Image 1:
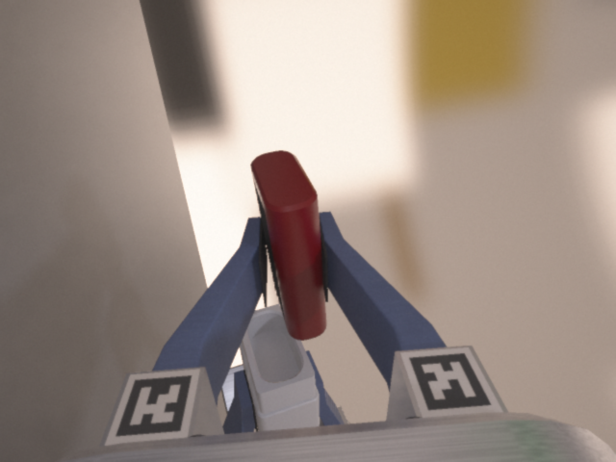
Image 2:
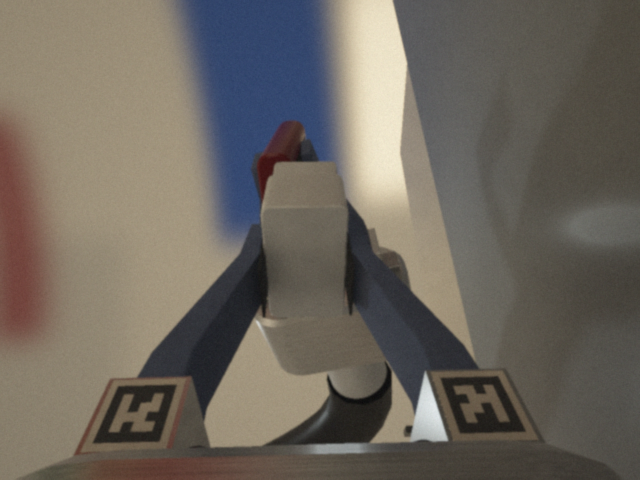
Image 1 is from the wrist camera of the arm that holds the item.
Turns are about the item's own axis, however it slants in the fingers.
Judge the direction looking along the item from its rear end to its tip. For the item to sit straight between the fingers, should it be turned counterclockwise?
no
